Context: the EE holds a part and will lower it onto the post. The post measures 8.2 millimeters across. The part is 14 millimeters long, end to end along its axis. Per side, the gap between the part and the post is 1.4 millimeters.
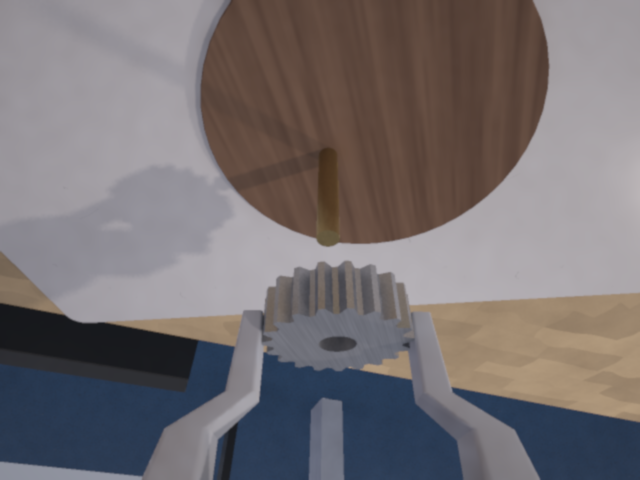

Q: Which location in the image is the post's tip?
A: (328, 238)
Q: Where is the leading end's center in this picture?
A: (336, 300)
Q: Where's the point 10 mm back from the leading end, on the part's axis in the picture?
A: (337, 330)
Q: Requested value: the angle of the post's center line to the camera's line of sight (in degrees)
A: 45.5
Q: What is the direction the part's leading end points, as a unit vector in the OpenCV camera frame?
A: [-0.01, -0.79, 0.61]
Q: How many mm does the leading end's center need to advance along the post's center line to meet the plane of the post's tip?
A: 24.7 mm
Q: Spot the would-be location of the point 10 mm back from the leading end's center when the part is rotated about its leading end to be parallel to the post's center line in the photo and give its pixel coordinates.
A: (336, 328)
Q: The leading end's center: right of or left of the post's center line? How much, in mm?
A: 2.5 mm right
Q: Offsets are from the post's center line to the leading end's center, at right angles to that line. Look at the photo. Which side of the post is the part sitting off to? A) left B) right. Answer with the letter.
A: B
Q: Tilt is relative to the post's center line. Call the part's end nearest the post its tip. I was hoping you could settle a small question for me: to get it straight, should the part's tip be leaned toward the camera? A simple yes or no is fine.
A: No
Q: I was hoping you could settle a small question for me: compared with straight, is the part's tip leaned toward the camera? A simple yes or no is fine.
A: Yes
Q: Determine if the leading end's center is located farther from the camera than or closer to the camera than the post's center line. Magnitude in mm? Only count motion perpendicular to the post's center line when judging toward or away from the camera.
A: 2.2 mm farther
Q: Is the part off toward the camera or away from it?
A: away
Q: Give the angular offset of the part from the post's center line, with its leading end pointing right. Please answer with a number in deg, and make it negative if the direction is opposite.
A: -1.1
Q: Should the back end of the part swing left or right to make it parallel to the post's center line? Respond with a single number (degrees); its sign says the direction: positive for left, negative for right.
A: 1.1
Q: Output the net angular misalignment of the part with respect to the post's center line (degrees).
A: 6.6
